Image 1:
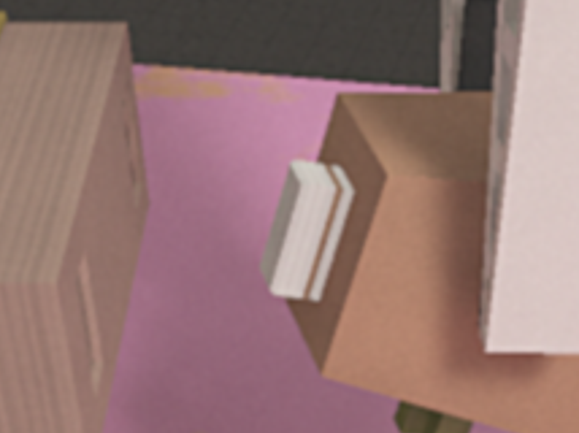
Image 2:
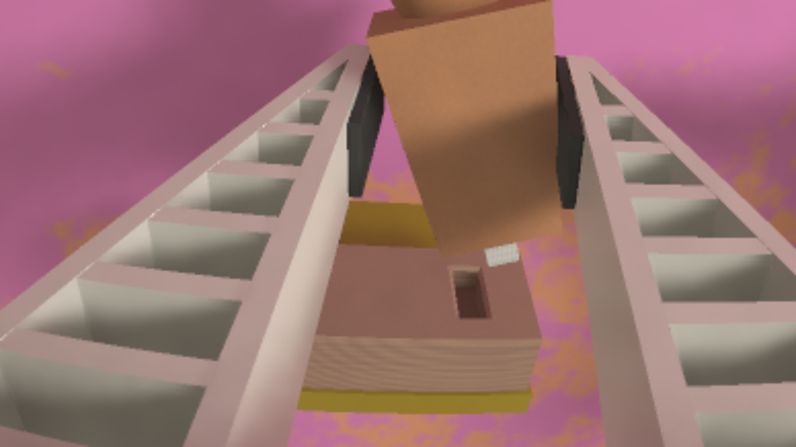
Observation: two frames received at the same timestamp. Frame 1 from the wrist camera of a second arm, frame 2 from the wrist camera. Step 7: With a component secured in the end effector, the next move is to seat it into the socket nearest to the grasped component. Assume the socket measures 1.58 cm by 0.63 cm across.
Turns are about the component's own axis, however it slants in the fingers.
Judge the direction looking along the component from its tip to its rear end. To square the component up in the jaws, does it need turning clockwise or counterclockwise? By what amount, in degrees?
6° counterclockwise

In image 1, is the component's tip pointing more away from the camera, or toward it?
toward

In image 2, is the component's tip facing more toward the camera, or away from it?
away
